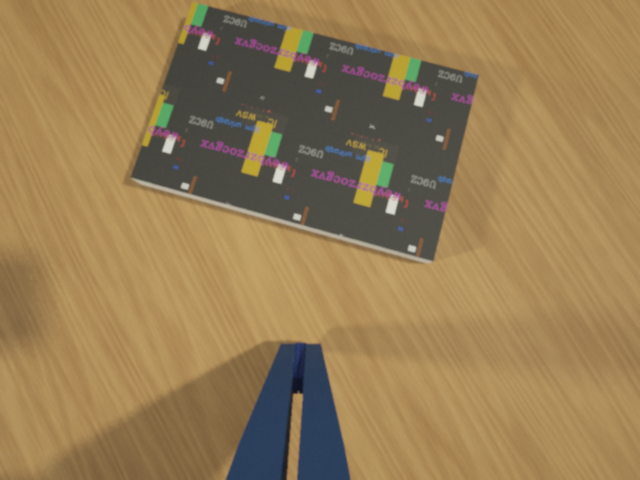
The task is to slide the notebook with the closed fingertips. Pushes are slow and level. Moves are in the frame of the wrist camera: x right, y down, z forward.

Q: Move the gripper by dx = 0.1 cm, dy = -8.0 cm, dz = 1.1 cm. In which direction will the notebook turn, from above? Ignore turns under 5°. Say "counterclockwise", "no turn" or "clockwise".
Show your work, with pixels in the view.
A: The push goes from (301, 349) to (303, 181).
In the view, it goes mostly up.
The center of mass is at (307, 130).
The push's line passes through the center of mass.
Pushing up, through the center of mass, slides it with almost no turn.
Answer: no turn

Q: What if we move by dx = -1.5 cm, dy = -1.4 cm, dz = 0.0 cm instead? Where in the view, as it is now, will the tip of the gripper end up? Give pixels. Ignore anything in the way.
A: (268, 319)
